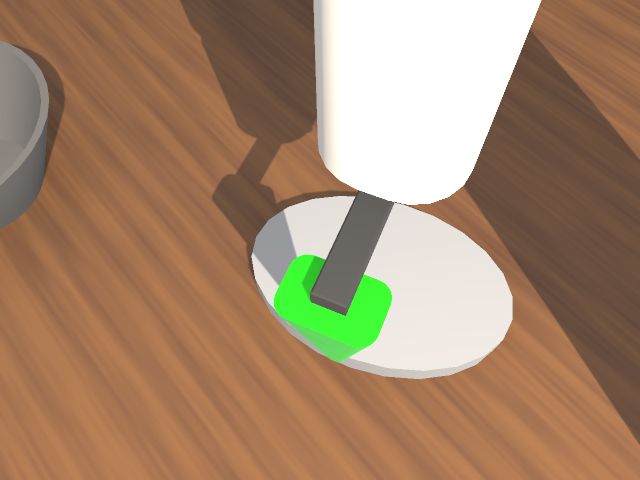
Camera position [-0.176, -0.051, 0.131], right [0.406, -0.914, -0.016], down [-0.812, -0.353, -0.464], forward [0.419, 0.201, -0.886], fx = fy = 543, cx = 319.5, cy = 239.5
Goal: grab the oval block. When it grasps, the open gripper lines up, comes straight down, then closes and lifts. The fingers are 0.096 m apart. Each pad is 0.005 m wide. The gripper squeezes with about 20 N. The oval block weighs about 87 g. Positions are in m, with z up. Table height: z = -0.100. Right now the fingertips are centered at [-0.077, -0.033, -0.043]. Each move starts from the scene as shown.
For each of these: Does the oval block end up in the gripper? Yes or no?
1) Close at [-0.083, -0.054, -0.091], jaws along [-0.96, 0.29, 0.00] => Yes
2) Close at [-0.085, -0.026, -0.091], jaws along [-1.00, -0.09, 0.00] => Yes
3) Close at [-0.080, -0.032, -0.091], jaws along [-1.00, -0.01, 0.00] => Yes
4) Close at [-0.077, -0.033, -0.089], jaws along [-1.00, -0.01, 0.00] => Yes
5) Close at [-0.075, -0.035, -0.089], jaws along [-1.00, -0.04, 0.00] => Yes
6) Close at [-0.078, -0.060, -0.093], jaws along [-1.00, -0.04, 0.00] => Yes
